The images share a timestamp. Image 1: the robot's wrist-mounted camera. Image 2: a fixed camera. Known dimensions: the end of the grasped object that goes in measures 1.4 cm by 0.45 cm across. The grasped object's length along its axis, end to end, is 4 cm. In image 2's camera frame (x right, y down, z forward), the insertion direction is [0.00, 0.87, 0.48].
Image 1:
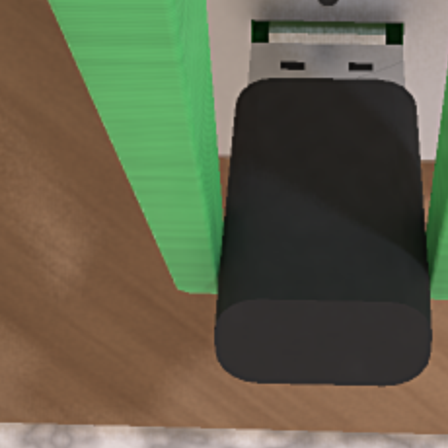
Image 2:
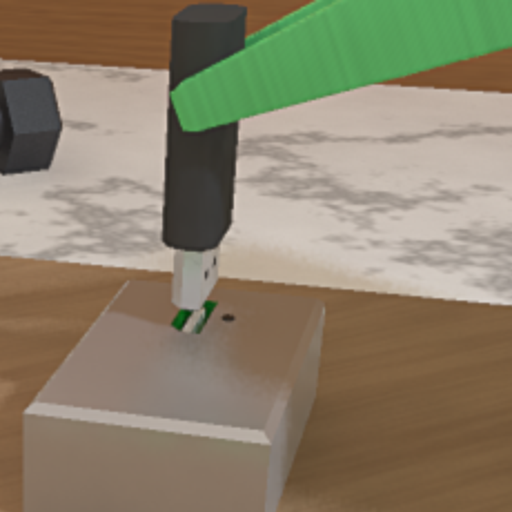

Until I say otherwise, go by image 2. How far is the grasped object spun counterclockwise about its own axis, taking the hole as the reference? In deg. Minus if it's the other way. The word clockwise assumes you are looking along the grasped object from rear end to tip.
0.0
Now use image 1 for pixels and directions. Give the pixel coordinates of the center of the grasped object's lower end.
(326, 63)
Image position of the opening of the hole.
(327, 44)
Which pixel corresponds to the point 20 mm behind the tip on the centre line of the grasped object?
(324, 187)
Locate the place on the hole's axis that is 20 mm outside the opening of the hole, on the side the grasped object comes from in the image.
(324, 164)
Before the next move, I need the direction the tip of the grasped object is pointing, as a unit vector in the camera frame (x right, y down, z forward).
[0.03, -0.65, 0.76]
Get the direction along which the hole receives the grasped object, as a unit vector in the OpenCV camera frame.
[0.04, -0.65, 0.76]
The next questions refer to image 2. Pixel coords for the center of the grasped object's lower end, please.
(193, 294)
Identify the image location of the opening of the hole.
(193, 315)
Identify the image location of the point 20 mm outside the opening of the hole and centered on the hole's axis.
(201, 182)
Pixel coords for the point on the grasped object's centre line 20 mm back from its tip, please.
(201, 159)
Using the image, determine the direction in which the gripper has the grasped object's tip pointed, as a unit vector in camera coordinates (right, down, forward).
[0.00, 0.87, 0.49]
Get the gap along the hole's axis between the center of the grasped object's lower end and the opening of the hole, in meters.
0.0033
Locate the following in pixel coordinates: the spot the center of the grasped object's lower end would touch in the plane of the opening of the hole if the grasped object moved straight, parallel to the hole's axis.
(192, 315)
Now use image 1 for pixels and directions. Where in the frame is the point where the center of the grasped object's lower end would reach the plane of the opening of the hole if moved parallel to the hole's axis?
(326, 45)
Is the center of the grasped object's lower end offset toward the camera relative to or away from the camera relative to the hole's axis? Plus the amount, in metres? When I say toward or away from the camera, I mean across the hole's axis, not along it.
0.0001 m away
